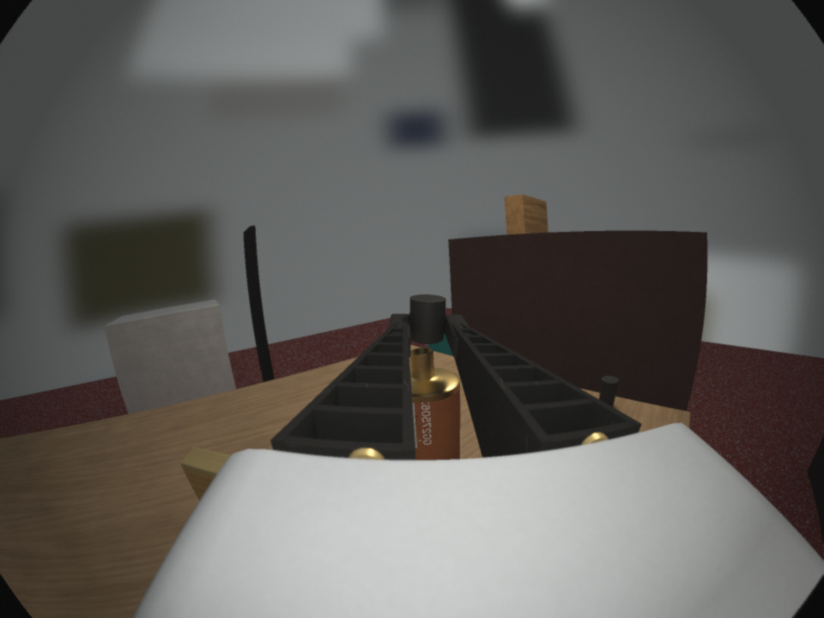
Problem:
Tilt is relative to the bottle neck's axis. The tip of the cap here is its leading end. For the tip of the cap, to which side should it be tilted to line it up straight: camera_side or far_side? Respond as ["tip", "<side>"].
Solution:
["tip", "camera_side"]
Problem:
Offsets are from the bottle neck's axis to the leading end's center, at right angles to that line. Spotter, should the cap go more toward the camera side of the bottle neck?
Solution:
Yes
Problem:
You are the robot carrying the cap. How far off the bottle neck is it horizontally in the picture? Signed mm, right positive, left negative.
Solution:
+2.7 mm
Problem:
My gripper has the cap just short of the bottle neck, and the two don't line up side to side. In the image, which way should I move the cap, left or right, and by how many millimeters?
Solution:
Left, 2.7 mm
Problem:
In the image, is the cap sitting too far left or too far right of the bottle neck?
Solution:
Right
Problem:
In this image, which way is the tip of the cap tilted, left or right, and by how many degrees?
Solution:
Left, 5.3 degrees
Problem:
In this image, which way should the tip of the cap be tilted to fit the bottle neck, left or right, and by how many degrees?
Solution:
Right, 5.3 degrees
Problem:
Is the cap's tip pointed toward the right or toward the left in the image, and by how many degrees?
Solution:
Toward the left, 5.3°
